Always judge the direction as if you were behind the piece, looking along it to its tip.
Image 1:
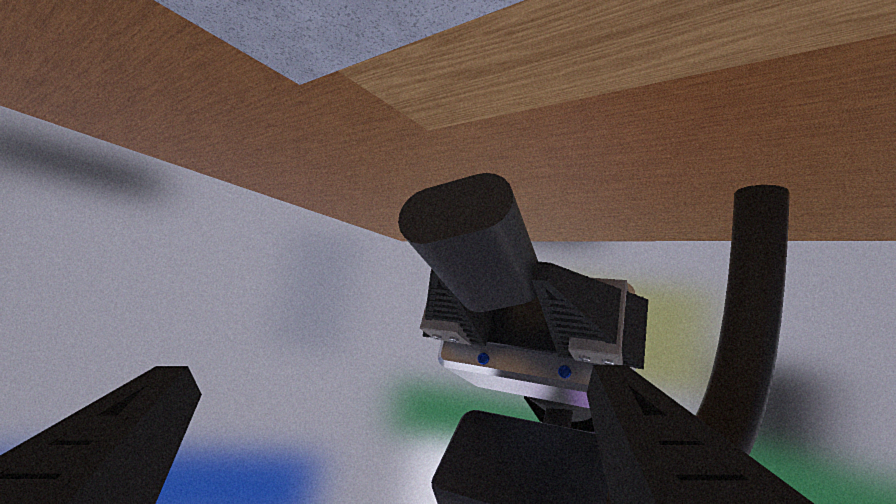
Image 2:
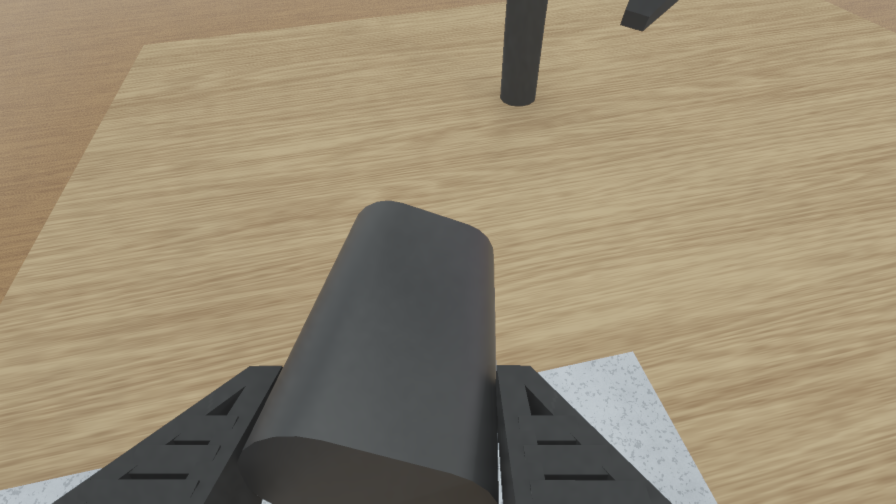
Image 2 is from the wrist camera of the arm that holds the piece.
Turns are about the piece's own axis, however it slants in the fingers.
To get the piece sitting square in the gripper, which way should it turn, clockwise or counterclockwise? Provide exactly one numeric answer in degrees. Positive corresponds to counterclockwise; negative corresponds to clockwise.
19
